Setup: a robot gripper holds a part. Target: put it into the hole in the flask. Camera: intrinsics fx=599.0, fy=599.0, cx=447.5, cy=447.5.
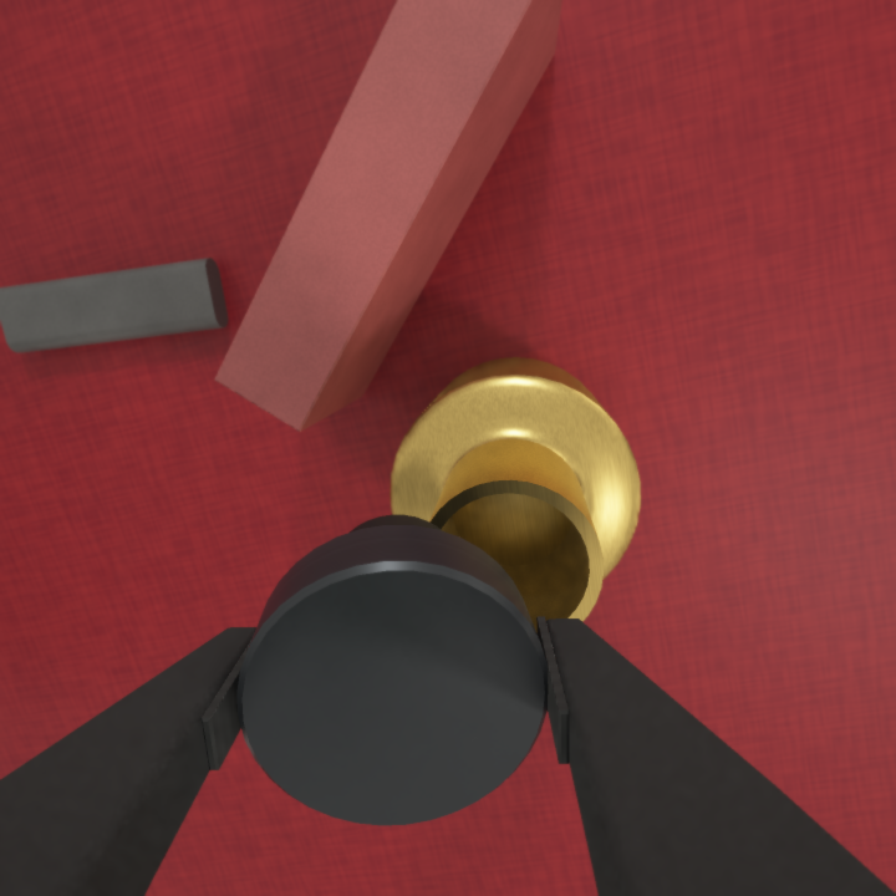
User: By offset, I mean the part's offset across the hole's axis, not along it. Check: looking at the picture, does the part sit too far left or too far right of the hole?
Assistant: Too far left
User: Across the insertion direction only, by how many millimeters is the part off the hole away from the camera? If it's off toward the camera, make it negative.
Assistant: +6.7 mm
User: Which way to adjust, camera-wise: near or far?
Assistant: Near.
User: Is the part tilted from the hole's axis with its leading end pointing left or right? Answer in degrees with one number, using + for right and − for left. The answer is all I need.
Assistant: -12
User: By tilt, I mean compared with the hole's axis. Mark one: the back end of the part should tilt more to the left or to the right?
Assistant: left
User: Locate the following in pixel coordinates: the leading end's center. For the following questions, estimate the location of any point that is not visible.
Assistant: (396, 576)
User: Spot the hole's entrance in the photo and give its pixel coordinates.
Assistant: (509, 568)
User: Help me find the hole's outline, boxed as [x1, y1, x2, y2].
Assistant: [431, 493, 589, 639]
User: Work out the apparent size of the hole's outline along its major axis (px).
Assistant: 158 px
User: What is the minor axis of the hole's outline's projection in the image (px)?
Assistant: 145 px
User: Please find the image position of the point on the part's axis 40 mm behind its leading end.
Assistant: (396, 703)
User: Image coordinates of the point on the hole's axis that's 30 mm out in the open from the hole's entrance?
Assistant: (506, 643)
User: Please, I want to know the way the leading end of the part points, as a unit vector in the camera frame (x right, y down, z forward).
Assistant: [-0.08, -0.27, 0.96]
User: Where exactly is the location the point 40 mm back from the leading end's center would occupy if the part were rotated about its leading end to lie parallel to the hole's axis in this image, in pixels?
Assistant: (343, 691)
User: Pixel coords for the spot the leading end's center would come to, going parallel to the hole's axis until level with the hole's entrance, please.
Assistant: (400, 568)
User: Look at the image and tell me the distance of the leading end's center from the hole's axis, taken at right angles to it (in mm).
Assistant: 24.3 mm
